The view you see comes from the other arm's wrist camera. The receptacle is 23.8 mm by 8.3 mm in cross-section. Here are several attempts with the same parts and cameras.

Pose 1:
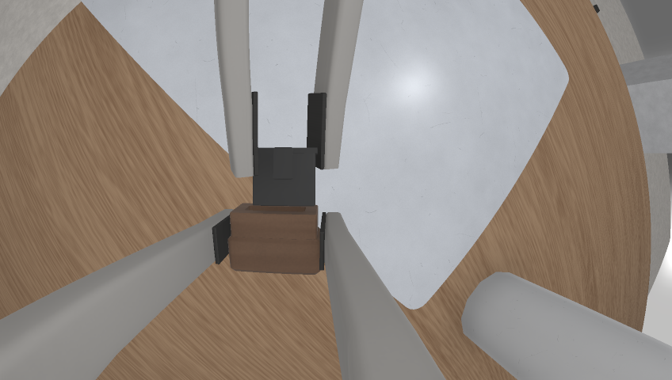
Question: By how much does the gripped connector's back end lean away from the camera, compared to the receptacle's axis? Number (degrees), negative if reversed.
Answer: 9
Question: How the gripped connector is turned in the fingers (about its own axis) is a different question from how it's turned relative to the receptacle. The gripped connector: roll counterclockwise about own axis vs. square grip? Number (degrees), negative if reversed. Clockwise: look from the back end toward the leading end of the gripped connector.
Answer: -25
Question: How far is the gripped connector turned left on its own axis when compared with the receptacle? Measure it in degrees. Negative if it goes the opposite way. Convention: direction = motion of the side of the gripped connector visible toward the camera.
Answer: 0
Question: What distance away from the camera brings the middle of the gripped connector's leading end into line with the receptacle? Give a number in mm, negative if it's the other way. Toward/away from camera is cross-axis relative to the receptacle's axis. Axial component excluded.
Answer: 6.3
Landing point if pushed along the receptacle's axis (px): [284, 212]
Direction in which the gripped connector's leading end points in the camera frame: [-0.01, 1.00, 0.01]

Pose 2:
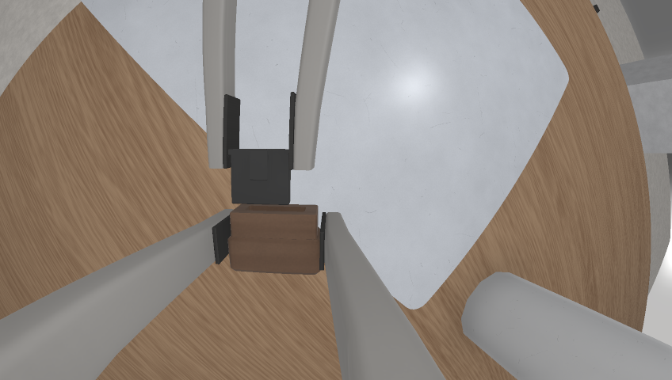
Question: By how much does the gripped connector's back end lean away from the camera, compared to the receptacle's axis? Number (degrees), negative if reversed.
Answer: 0
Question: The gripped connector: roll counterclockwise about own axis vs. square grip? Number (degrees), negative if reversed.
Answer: 5
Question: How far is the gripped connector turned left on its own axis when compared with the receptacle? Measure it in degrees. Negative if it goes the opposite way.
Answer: -2
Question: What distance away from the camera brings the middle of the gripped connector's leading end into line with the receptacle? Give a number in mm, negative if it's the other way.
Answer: -1.4
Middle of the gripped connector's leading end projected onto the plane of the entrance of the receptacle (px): [261, 208]
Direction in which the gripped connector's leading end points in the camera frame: [-0.03, 0.99, 0.17]

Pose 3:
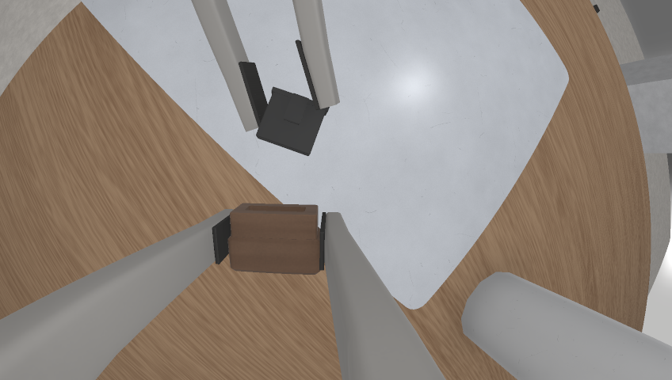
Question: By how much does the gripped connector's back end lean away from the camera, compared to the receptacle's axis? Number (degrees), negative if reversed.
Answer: 8
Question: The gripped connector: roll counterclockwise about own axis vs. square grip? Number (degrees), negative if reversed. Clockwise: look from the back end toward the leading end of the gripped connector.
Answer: 26
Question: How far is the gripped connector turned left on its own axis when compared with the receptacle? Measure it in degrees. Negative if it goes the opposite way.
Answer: -6
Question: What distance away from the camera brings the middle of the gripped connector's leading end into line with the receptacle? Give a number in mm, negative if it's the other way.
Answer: -5.1
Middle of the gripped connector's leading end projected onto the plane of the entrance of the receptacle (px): [282, 205]
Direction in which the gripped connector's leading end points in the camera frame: [-0.33, 0.94, -0.03]

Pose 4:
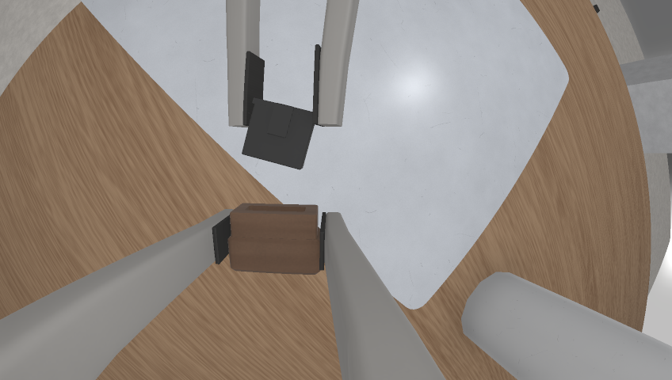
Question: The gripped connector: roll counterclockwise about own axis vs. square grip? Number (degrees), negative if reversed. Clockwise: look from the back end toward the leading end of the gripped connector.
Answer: 10
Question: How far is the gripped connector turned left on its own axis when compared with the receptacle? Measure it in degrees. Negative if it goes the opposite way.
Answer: 2
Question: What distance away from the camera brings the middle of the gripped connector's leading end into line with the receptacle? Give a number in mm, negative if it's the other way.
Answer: 3.9
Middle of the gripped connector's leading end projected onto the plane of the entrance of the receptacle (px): [272, 210]
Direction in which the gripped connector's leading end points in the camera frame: [-0.27, 0.95, 0.14]

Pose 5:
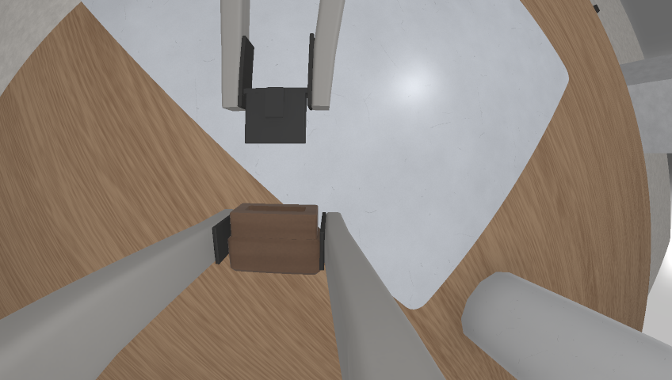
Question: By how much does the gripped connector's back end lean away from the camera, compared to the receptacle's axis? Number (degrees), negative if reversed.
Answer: 0
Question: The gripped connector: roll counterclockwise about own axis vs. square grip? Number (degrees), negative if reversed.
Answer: 0
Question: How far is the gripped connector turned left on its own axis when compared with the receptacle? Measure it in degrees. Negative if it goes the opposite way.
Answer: 0
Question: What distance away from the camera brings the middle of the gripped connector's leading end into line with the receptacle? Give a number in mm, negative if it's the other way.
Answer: 0.0
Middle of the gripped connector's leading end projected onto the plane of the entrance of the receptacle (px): [275, 208]
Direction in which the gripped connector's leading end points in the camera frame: [-0.02, 0.99, 0.16]

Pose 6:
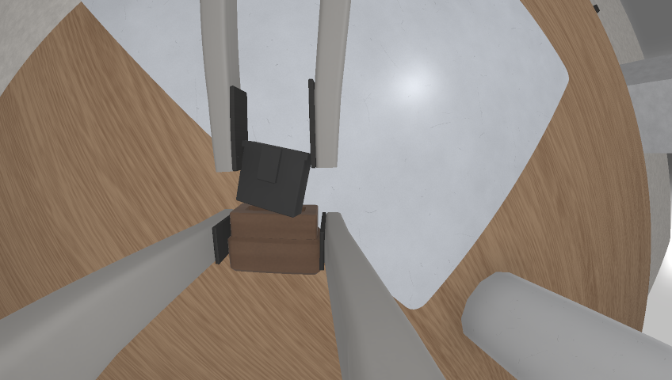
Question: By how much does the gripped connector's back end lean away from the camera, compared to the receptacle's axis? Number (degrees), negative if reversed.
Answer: -2
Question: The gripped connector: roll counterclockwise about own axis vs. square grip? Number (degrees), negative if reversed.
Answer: -13
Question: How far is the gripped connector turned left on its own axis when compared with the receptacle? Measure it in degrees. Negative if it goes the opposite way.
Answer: 16
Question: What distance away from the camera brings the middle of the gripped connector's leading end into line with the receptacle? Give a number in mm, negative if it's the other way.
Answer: 13.1
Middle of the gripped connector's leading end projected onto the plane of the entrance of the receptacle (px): [268, 217]
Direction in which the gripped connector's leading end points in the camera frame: [-0.21, 0.96, 0.16]

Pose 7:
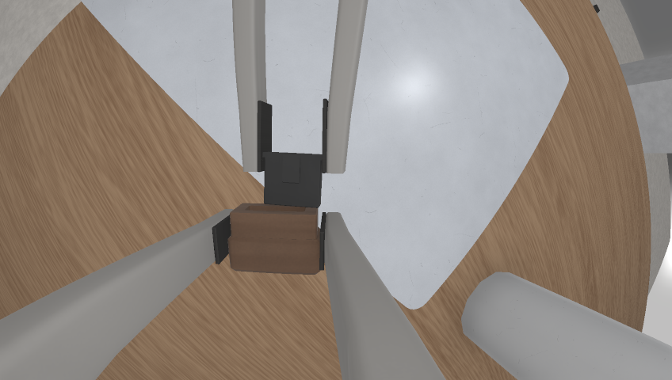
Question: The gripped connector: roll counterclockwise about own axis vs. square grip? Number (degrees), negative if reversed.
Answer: 2
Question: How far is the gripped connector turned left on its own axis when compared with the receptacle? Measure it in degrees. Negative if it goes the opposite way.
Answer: 6
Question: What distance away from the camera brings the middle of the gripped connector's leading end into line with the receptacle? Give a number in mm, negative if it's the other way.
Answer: -5.1
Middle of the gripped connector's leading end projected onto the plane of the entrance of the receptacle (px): [292, 205]
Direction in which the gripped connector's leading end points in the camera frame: [-0.06, 0.99, 0.16]

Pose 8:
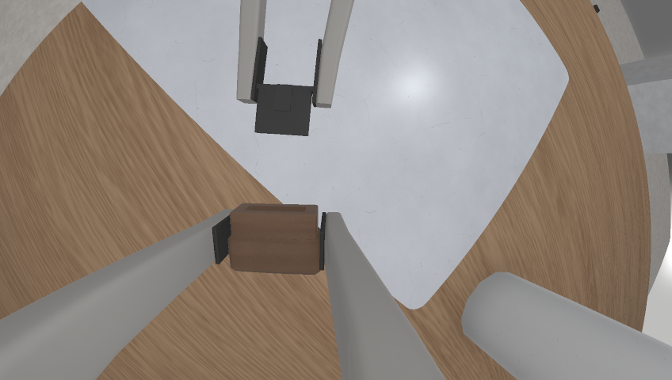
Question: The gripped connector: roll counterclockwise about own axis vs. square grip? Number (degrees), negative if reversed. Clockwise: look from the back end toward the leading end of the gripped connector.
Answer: 0
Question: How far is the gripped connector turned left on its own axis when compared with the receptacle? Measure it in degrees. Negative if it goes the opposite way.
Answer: 0
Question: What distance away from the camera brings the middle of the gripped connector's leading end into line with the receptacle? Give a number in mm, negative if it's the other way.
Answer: -14.0
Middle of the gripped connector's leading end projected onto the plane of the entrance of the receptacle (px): [281, 201]
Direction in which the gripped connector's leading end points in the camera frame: [-0.09, 0.98, 0.16]
